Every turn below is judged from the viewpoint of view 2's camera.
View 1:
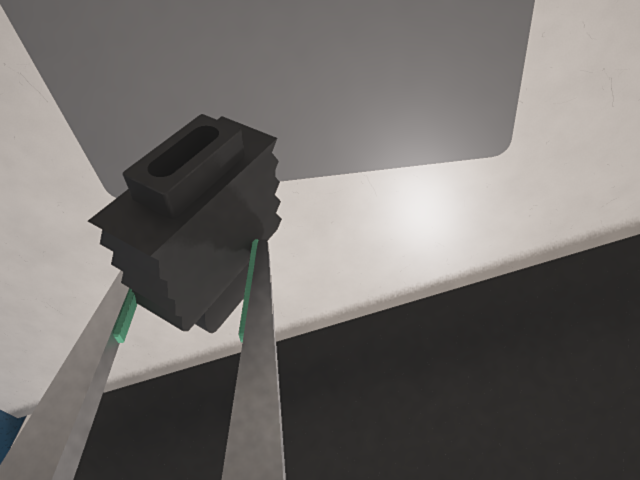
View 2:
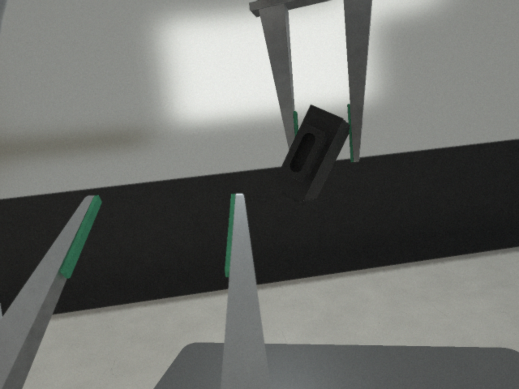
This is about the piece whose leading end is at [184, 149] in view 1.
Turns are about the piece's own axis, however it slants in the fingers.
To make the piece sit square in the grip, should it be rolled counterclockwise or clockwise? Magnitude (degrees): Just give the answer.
counterclockwise, 30 degrees
